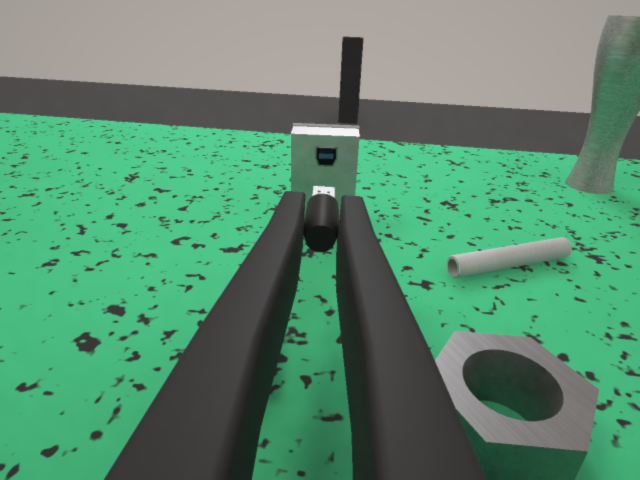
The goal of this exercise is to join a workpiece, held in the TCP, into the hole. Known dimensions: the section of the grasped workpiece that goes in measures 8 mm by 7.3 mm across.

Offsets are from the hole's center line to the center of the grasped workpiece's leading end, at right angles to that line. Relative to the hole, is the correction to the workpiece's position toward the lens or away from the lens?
Toward the lens
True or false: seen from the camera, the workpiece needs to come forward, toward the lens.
True
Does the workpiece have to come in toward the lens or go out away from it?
in
